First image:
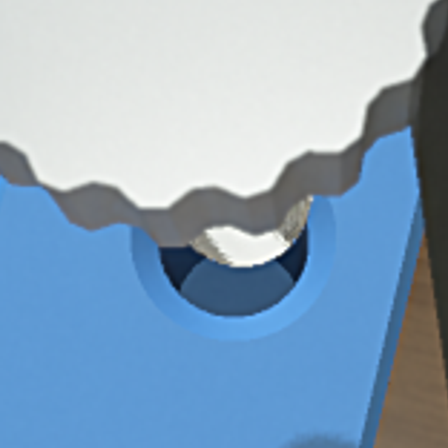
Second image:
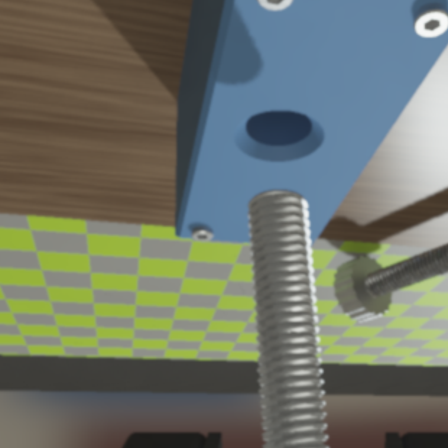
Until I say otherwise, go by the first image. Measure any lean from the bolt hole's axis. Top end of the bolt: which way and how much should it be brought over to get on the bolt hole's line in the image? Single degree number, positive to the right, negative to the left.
2°
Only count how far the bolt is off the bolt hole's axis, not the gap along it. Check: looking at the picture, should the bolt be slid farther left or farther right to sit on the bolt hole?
Farther left
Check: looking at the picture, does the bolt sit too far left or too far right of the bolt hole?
Too far right
